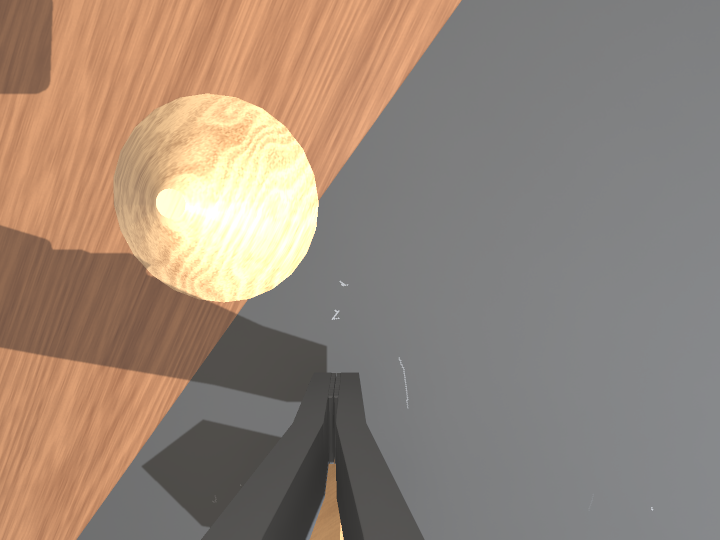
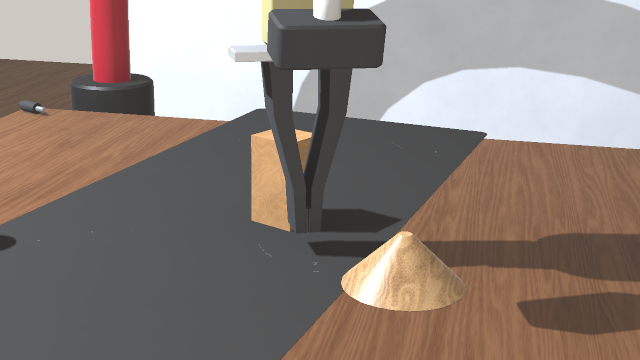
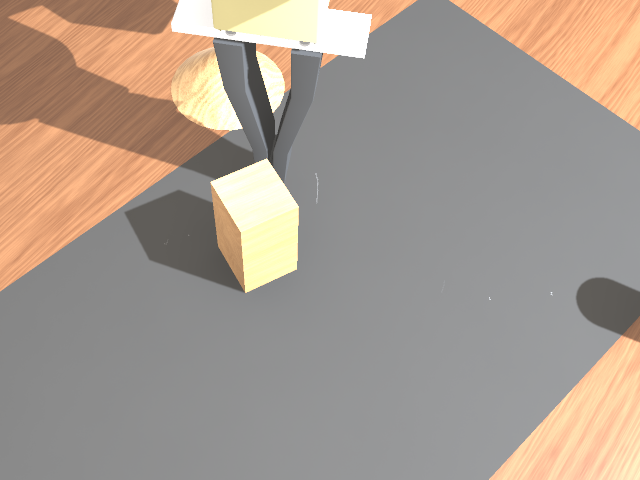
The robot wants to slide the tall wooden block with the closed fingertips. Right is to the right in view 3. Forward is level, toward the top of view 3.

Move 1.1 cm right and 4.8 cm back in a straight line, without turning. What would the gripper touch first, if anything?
The tall wooden block
